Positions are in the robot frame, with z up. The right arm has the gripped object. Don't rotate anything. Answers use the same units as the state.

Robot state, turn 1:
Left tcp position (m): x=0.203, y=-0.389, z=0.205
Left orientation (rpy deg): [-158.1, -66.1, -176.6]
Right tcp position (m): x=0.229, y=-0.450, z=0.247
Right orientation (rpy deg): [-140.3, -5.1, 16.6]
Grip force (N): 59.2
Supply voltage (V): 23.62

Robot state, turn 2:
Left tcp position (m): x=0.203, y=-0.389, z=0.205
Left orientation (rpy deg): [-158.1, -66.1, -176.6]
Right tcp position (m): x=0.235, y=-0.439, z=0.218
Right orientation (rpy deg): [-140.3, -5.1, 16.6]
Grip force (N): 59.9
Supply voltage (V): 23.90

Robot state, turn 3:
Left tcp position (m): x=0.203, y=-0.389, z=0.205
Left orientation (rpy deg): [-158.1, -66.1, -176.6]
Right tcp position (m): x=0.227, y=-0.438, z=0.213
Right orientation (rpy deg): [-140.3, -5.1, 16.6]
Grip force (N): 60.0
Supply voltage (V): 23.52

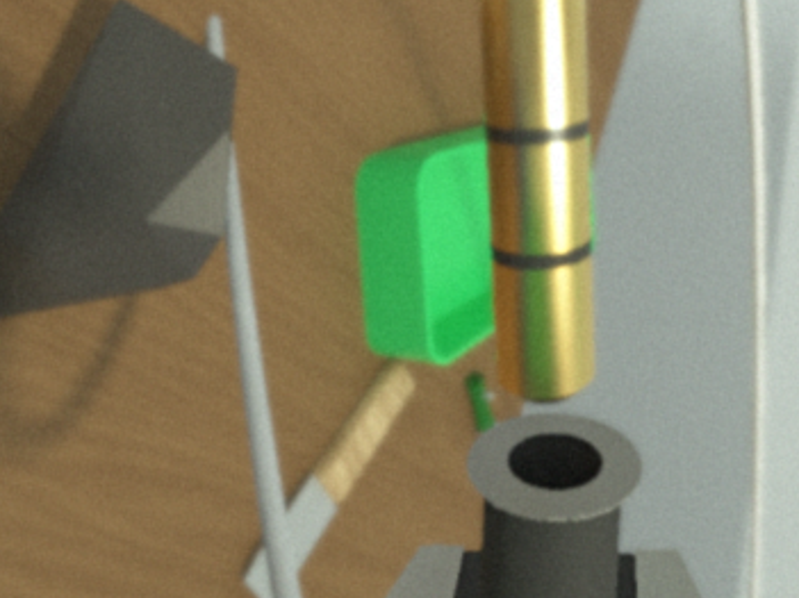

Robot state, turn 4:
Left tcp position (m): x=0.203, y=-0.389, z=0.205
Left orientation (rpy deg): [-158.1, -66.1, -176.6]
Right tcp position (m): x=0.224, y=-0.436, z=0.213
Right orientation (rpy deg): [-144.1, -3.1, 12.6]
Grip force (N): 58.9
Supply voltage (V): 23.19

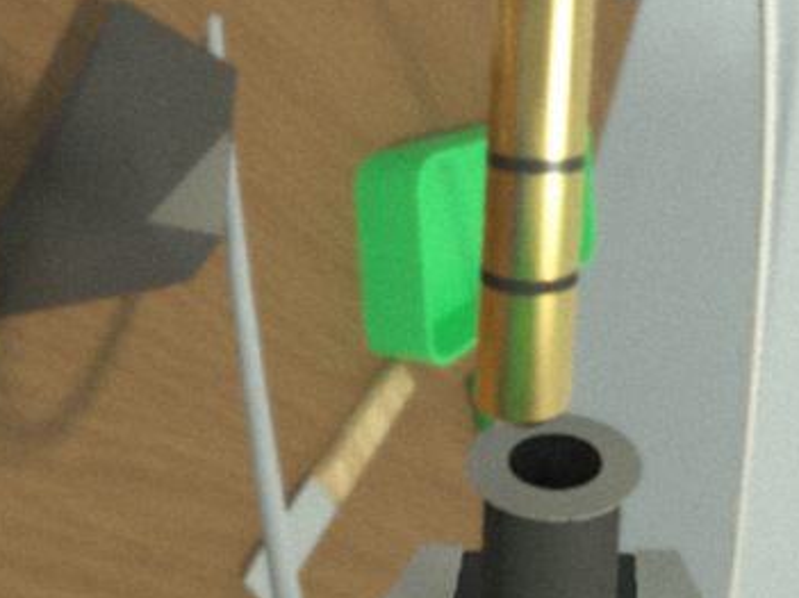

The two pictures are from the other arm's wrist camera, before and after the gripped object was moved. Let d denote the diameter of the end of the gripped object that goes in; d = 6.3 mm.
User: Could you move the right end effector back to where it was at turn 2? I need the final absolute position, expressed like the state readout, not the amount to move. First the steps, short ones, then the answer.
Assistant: Now at x=0.224, y=-0.436, z=0.213
Move by x=0.011, y=-0.003, z=0.005
x: 0.224 + 0.011 = 0.235
y: -0.436 - 0.003 = -0.439
z: 0.213 + 0.005 = 0.218
So: x=0.235, y=-0.439, z=0.218

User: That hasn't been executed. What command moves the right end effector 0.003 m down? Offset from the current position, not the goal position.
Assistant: x=0.000, y=0.000, z=-0.003
